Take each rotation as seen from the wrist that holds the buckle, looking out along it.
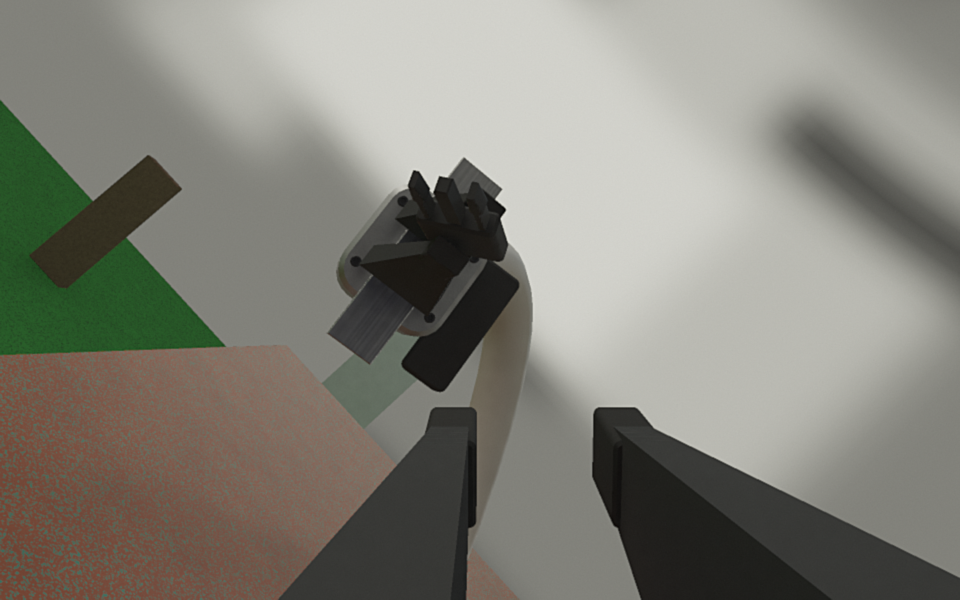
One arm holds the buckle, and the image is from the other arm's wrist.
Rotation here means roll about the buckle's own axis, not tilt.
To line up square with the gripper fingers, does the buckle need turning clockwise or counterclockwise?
counterclockwise
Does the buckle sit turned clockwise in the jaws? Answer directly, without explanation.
yes
